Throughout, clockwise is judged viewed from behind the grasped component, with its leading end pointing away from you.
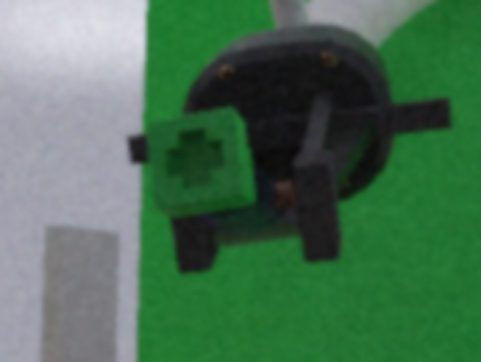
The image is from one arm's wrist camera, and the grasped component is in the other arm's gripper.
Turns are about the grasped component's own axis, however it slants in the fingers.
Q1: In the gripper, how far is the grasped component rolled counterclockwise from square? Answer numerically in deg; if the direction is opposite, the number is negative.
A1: -3
